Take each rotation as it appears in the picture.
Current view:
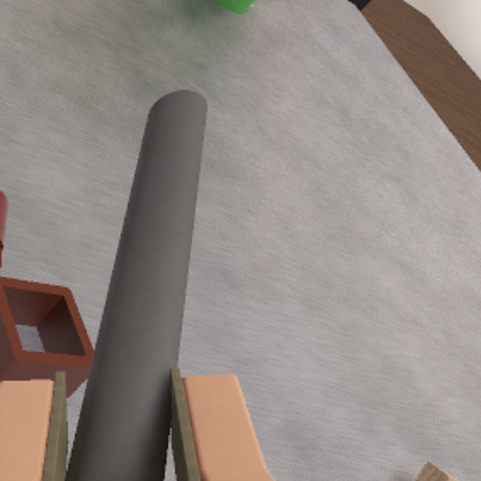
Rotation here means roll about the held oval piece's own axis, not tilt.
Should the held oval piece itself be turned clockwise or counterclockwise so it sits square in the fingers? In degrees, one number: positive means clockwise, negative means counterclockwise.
31
